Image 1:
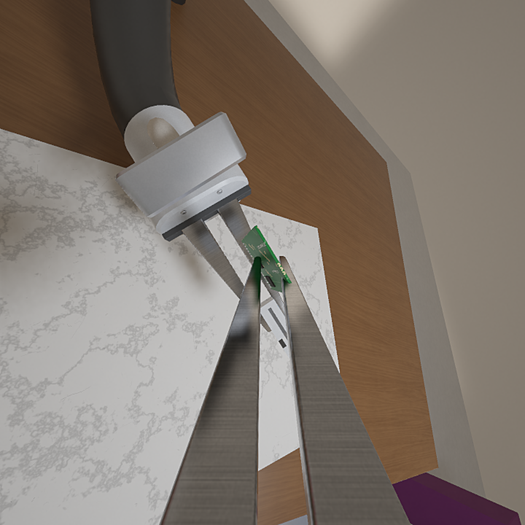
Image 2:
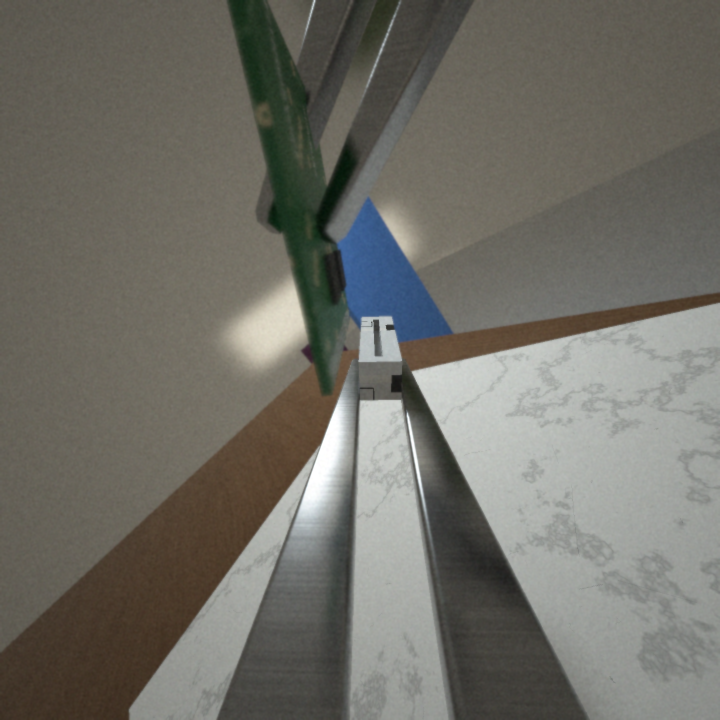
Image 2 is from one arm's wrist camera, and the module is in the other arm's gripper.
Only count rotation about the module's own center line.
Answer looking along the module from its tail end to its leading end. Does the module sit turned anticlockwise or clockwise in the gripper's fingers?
anticlockwise
